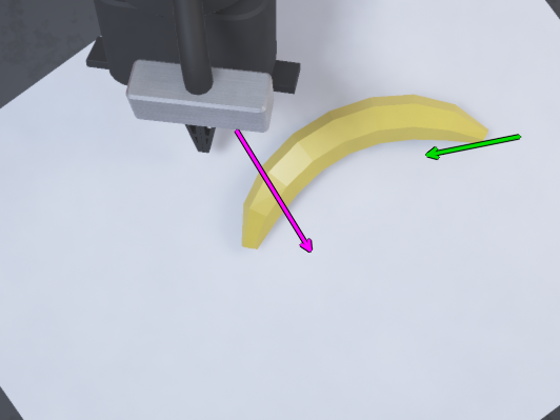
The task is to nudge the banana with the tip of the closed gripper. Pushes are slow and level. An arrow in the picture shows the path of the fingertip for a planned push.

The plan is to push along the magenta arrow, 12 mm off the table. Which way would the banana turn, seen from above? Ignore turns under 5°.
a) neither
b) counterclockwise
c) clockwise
b
